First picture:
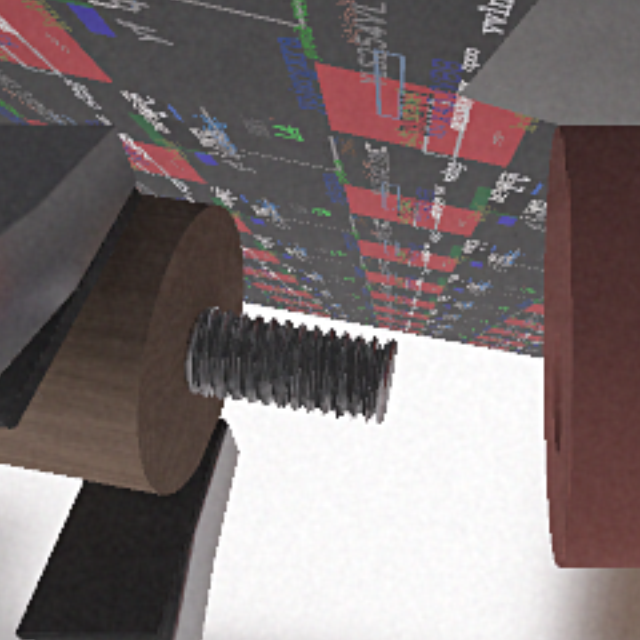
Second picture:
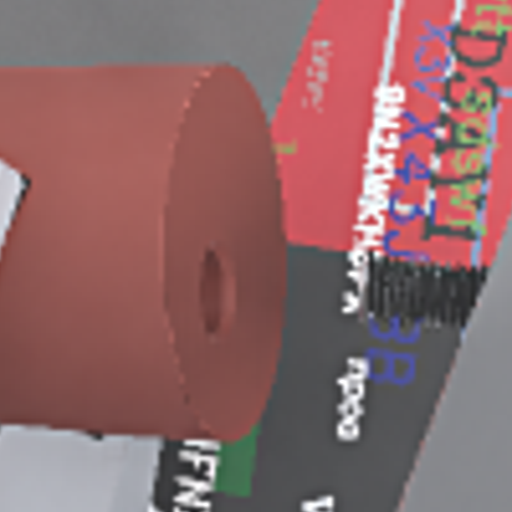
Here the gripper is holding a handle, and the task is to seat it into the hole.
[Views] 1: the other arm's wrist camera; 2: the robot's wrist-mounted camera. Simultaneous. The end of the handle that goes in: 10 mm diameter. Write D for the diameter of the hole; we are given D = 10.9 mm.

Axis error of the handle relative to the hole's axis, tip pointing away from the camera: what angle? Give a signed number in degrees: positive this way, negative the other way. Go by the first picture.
4
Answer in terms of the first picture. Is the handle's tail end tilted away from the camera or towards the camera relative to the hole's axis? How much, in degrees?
Towards, 4 deg
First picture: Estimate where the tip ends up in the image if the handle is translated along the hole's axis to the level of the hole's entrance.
(556, 382)
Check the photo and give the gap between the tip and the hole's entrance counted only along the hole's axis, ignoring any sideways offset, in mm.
18.4 mm
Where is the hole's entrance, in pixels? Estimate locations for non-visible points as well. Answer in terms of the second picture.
(218, 292)
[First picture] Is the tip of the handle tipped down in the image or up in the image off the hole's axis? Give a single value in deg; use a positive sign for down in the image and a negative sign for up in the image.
10
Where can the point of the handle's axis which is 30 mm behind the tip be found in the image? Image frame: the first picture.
(117, 335)
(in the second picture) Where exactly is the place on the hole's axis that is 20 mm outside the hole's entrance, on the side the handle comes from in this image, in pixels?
(372, 294)
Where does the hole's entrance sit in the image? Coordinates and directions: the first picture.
(557, 393)
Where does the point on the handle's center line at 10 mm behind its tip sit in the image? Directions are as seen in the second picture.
(443, 294)
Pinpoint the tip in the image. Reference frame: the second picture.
(362, 287)
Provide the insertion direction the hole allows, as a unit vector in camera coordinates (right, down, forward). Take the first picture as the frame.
[1.00, 0.00, -0.02]
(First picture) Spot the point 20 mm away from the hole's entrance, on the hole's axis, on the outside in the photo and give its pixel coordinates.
(374, 392)
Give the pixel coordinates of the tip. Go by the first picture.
(389, 382)
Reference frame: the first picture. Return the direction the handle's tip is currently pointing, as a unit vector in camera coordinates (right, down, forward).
[0.98, 0.17, 0.05]
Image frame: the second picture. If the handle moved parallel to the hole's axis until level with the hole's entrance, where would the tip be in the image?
(221, 285)
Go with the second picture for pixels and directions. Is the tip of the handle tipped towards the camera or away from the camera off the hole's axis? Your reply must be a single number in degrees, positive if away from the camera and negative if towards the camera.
-9
